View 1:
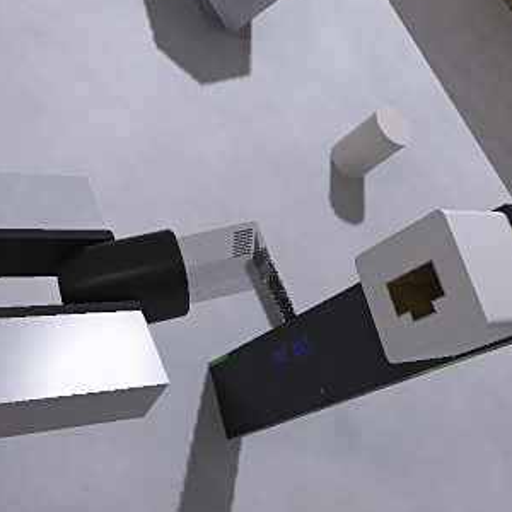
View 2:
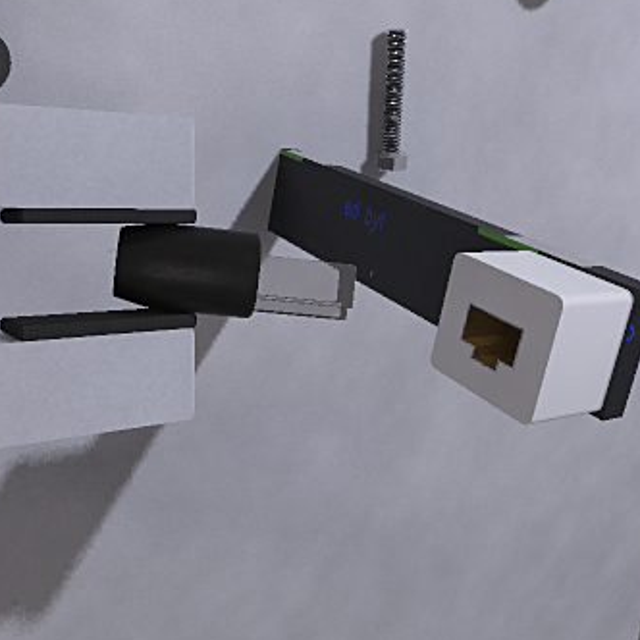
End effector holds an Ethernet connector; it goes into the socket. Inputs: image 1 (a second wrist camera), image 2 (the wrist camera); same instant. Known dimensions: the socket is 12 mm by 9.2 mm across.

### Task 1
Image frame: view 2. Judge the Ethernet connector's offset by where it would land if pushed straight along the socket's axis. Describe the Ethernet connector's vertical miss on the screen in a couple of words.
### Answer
Too far up
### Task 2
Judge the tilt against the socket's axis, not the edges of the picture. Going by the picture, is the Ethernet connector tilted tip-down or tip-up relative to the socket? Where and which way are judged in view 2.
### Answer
tip-down
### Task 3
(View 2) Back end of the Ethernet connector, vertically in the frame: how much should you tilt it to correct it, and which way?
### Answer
10°, down
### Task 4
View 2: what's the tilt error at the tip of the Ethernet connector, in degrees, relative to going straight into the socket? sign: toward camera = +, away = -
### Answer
+25°
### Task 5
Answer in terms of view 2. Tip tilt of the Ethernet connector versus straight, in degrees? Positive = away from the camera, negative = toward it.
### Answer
-25°
